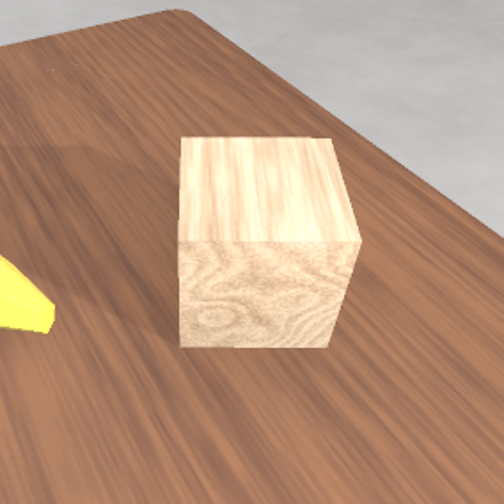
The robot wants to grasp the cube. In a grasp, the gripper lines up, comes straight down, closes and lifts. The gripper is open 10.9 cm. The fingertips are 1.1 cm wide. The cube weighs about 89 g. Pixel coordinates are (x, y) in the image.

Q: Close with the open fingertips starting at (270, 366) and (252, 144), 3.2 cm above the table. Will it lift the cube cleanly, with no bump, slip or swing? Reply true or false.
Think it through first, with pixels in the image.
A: Way in: clear.
The fingers overlap it by 2.1 cm from their tips.
Width at the pads: 5.2 cm
Once gripped, the pads press on it head-on.
Weight: about 89 g
Center of mass: (254, 243), 0.1 cm horizontally from the middle of where it's gripped
The pads can hold that.
Answer: true
